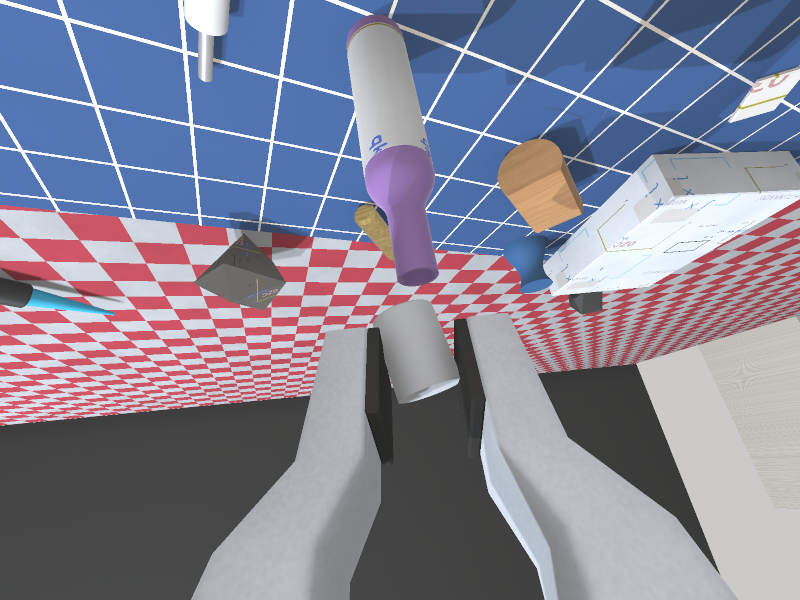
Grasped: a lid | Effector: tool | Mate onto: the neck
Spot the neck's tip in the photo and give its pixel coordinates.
(418, 277)
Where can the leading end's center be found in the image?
(402, 314)
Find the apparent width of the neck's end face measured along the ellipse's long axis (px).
42
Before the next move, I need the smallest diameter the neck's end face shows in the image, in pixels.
18
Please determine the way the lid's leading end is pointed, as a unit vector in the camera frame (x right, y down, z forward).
[-0.32, -0.87, 0.38]
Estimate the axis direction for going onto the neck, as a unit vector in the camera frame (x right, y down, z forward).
[-0.15, -0.91, 0.38]
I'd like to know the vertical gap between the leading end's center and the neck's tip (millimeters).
9
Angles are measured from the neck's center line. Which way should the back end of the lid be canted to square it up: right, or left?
It should be canted left.
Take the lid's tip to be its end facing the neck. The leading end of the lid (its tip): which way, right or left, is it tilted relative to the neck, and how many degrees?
Left, 10°
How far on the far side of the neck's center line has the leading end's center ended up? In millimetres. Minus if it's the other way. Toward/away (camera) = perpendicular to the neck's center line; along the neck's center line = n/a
-1
